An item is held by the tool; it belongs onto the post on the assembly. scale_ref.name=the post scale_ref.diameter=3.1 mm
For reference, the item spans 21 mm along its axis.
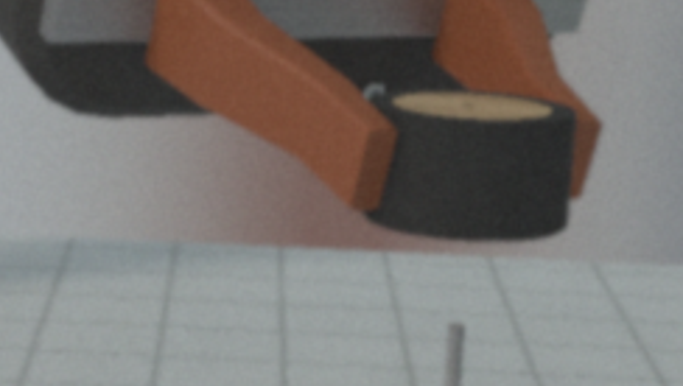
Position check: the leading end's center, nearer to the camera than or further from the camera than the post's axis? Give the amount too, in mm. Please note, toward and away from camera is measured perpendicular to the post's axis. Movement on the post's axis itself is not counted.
Hard to tell from this view: probably between 6.0 mm nearer and 4.0 mm further. A closer look or another angle would help.
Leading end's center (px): [463, 221]
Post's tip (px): [456, 325]
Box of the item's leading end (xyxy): [361, 201, 567, 243]
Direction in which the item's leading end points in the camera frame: [-0.04, 0.97, 0.26]
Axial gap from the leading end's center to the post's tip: 19.6 mm
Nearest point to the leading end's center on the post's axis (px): [463, 221]
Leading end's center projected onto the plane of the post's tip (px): [456, 325]
